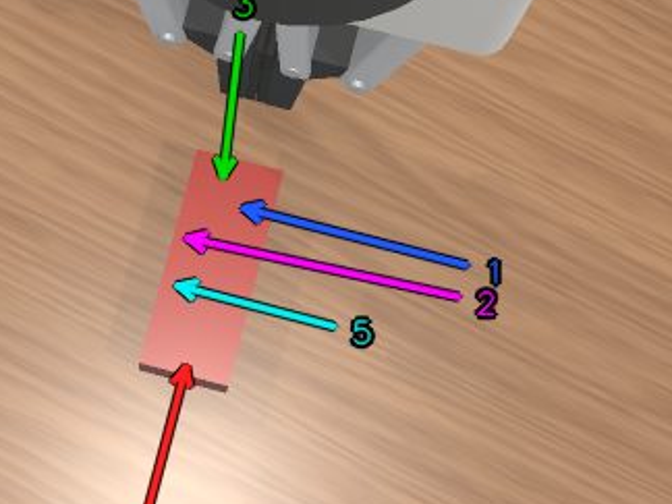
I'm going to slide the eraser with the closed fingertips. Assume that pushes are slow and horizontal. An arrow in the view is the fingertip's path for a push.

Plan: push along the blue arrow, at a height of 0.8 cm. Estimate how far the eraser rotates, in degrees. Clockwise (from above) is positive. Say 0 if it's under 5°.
-30
